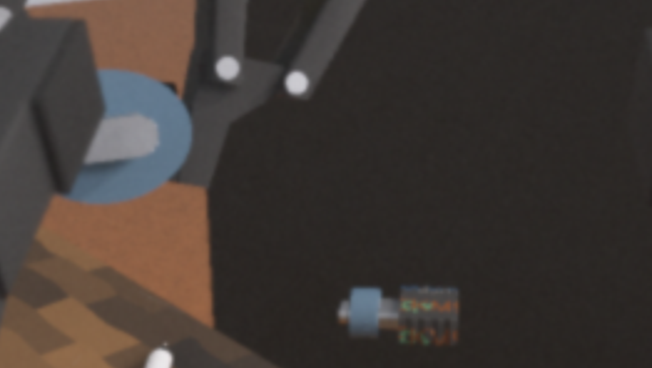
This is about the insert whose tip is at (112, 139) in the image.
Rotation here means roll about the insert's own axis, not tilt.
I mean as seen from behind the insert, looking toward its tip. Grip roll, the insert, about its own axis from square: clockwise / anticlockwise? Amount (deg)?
Clockwise, 17°
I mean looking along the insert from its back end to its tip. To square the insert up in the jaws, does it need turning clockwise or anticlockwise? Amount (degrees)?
Anticlockwise, 17°
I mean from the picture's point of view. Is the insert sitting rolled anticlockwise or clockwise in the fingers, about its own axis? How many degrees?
Anticlockwise, 17°
